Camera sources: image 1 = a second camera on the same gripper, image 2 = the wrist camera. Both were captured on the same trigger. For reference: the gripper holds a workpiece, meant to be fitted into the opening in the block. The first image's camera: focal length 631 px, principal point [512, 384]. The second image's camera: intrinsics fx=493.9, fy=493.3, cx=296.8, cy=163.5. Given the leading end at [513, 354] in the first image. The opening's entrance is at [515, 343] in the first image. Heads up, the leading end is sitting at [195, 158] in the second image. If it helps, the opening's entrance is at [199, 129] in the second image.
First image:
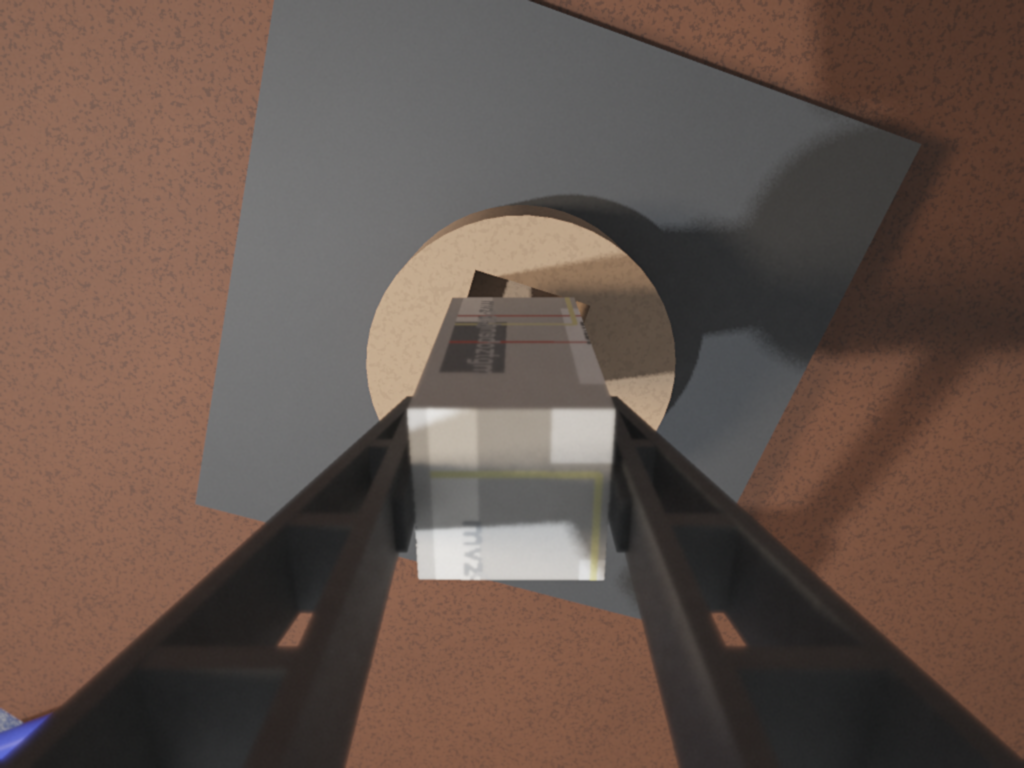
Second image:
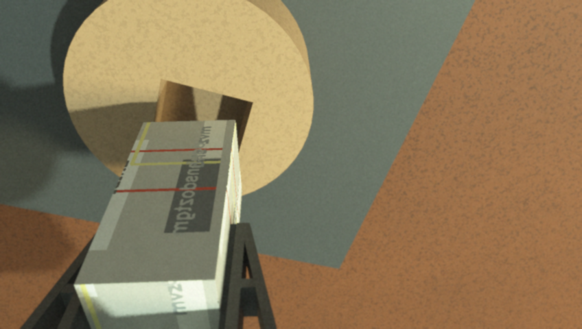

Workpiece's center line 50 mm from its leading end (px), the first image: [512, 446]
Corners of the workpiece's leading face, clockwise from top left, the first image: [452, 297], [574, 297], [570, 409], [456, 408]
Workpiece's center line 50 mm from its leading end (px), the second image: [169, 269]
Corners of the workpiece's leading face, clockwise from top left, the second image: [143, 122], [235, 119], [241, 191], [158, 193]
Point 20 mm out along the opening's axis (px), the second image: [191, 160]
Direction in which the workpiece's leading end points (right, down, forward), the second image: [-0.04, -0.57, 0.82]
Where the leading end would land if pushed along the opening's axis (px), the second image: [201, 133]
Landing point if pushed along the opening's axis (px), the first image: [513, 336]

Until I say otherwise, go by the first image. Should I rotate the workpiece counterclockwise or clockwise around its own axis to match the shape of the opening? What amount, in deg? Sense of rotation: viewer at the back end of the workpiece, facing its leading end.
Clockwise, 18°

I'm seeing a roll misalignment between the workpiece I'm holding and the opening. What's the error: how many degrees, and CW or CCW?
18° CCW

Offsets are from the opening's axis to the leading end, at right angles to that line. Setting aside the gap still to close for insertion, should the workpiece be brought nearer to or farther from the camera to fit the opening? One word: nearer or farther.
farther

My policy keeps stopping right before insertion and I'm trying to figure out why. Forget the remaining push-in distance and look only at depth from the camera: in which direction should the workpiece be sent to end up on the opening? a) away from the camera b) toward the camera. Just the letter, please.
a
